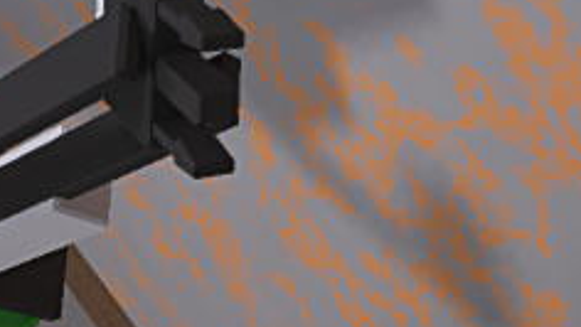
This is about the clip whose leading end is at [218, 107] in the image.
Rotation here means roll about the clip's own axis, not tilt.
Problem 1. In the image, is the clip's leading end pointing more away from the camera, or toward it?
toward
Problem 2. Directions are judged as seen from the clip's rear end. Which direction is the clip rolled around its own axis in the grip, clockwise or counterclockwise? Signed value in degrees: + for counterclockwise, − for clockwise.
-29
